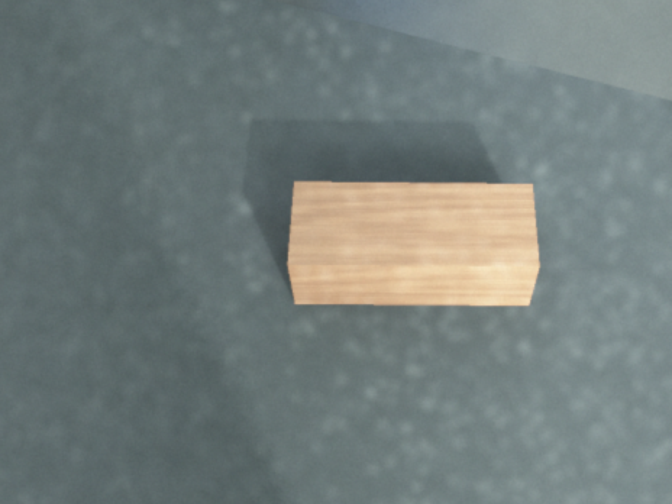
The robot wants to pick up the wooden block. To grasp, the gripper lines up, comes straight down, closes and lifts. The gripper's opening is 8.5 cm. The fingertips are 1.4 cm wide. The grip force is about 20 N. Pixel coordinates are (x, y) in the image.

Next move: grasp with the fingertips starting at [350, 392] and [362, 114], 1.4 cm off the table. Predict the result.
It's held firmly, and lifts cleanly.
